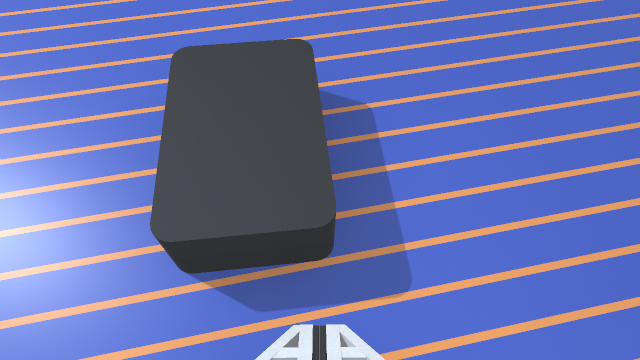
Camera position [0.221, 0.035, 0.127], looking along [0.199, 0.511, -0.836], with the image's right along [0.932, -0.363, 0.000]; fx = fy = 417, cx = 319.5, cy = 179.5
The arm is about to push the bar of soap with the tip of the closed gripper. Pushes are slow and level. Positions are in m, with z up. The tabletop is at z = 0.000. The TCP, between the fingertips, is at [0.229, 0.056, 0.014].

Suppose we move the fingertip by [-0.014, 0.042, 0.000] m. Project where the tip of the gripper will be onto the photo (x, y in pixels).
[226, 229]

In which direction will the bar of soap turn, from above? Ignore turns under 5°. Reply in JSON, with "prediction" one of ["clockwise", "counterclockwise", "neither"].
{"prediction": "clockwise"}

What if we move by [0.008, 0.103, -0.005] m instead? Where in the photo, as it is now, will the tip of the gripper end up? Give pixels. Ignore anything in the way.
[244, 87]
